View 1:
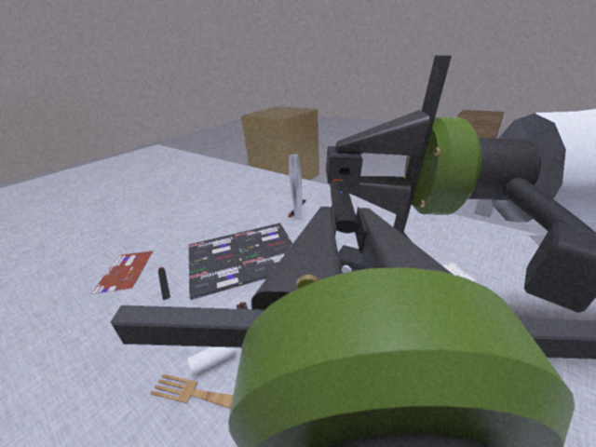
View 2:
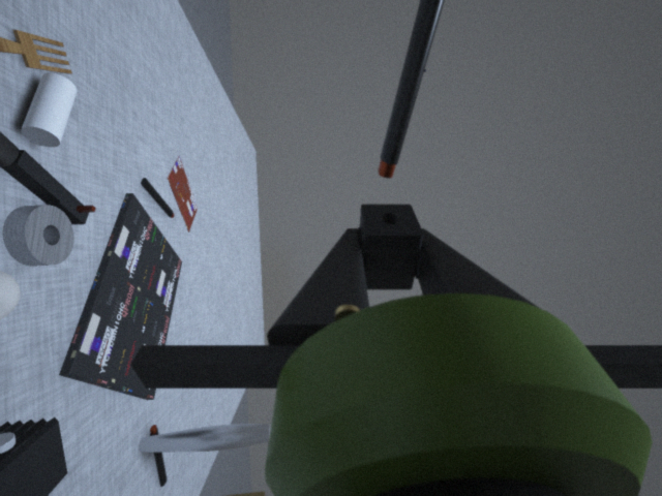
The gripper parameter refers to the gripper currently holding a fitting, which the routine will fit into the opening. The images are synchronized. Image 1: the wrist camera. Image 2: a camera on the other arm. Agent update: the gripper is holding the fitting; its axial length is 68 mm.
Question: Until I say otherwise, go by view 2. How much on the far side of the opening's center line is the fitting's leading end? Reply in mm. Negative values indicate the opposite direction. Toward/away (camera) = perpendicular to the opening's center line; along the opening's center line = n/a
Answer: 5

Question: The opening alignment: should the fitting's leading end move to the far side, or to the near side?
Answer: near side

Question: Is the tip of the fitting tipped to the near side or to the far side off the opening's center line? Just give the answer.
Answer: near side

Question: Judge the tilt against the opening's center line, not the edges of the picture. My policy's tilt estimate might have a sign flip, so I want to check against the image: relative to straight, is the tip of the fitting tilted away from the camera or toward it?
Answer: The tip is tilted toward the camera.

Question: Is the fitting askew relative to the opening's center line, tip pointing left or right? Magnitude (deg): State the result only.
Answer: 9° left

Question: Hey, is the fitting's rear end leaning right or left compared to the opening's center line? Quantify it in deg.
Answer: 9° right
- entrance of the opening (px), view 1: (344,171)
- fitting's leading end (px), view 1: (337,183)
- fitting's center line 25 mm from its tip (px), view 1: (340,194)
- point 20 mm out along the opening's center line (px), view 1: (348,184)
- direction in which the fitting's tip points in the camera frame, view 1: [0.08, -0.38, 0.92]
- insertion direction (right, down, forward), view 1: [0.03, -0.53, 0.85]
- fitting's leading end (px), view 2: (384,174)
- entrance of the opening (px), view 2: (390,218)
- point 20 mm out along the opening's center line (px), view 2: (397,161)
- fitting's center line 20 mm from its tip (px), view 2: (402,110)
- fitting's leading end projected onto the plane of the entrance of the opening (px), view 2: (380,210)
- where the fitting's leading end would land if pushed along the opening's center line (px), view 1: (335,174)

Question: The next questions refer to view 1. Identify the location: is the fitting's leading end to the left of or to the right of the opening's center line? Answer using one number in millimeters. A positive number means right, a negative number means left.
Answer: -6

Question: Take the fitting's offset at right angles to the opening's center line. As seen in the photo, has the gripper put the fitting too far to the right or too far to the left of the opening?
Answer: It has put it too far to the left.
